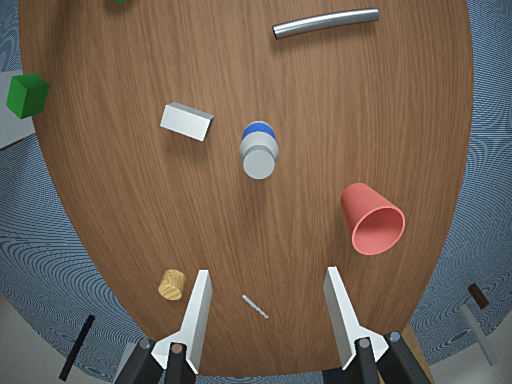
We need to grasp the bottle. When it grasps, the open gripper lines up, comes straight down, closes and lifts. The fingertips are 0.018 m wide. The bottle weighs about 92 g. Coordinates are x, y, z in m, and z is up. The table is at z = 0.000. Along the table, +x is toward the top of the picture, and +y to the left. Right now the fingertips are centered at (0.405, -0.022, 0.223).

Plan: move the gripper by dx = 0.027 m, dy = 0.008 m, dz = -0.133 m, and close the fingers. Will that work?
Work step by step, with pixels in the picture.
Open fingertips: (222, 159) and (289, 157)
Their height above the table: 0.091 m
Way in: clear.
The fingers overlap it by 0.023 m from their tips.
Width at the pads: 0.030 m
Once gripped, the pads press on it about 25° from head-on.
Weight: about 92 g
Center of mass: (258, 145), 0.001 m horizontally from the middle of where it's gripped
The pads can hold that.
Answer: Yes.

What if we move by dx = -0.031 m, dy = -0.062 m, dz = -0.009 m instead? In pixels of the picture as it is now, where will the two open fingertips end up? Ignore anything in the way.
(308, 300) and (391, 290)

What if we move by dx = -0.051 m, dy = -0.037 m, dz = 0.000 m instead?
(270, 327) and (358, 318)

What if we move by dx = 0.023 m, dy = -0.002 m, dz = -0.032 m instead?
(218, 217) and (323, 215)

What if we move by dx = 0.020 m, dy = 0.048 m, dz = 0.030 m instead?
(103, 286) and (235, 300)

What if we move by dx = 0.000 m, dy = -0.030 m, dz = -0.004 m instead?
(263, 276) and (369, 269)

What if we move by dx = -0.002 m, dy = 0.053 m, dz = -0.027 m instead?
(145, 248) and (235, 251)

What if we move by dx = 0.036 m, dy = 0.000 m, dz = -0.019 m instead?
(209, 209) and (328, 207)
